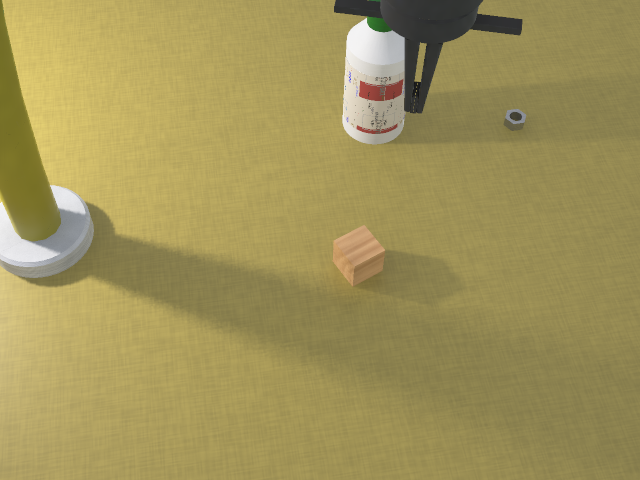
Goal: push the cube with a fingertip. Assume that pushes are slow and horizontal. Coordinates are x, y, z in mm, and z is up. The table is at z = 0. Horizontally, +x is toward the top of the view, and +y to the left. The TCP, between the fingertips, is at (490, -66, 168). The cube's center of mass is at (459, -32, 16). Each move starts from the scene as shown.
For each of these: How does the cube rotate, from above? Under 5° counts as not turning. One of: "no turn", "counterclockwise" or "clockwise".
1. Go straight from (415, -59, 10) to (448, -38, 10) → no turn
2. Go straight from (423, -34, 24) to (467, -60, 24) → counterclockwise
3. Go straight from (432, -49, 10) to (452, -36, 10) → no turn
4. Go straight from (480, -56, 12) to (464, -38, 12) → no turn
